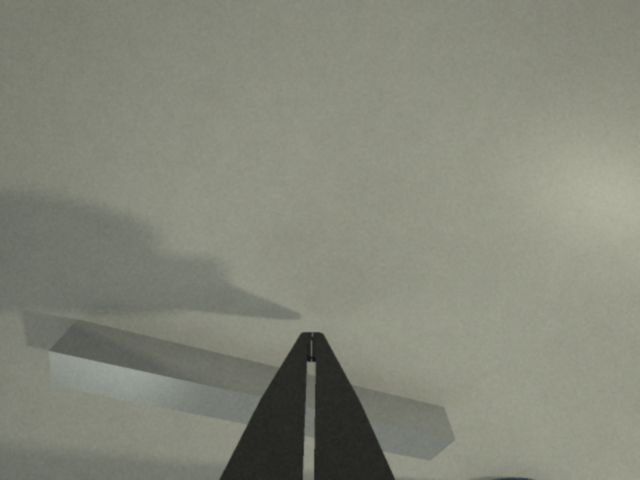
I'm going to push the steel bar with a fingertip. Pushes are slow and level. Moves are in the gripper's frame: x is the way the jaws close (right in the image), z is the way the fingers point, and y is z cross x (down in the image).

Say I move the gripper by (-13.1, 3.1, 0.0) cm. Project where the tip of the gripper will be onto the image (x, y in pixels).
(71, 369)

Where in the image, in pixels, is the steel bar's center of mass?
(273, 397)

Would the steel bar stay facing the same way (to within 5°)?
No.
